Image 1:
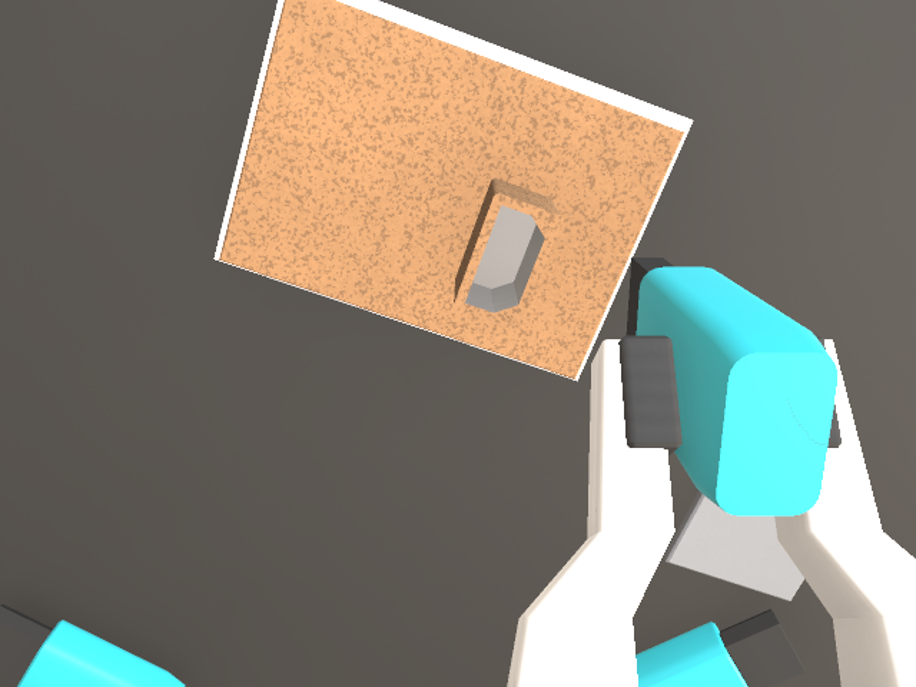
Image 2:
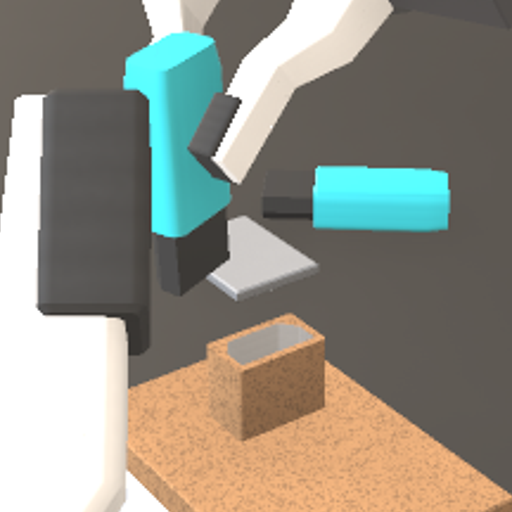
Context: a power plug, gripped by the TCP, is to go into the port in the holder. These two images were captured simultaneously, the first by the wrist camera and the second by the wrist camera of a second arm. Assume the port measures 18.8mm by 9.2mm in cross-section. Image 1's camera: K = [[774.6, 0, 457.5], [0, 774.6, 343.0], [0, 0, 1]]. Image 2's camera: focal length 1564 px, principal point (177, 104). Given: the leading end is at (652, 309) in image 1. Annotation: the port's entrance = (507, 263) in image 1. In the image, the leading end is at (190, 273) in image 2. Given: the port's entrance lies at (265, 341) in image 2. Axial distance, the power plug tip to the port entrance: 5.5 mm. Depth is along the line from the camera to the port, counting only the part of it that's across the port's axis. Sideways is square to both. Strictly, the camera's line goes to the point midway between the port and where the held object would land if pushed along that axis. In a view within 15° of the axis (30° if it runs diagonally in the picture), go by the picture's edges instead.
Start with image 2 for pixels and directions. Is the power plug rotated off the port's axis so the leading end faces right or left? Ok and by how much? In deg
Right, 3°
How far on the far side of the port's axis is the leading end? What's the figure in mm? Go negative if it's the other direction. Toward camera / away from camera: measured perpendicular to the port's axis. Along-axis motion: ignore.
20.3
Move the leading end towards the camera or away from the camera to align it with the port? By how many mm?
Towards, 20.3 mm
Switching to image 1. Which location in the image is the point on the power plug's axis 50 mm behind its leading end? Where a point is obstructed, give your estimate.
(760, 421)
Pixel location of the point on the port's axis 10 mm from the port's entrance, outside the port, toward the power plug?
(510, 279)
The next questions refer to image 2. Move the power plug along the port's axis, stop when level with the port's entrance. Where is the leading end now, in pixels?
(190, 294)
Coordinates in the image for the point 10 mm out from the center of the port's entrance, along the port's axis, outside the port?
(265, 300)
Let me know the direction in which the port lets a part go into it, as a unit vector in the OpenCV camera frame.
[0.03, 0.92, 0.40]
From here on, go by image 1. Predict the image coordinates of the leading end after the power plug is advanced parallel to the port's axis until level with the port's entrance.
(645, 299)
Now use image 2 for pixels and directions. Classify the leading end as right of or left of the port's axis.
Left
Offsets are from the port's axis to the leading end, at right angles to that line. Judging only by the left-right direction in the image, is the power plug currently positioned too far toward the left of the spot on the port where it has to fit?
Yes
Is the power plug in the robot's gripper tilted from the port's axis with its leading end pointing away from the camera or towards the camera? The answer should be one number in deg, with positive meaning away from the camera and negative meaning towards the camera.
2
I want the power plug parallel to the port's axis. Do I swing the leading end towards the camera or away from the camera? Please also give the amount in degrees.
Towards, 2°
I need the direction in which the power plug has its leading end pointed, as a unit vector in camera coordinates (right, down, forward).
[0.08, 0.90, 0.43]
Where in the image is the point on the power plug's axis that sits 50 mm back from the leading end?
(172, 68)
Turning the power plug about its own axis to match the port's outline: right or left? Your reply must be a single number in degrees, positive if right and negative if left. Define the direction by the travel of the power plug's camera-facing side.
-19
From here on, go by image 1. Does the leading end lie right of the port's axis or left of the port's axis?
Right
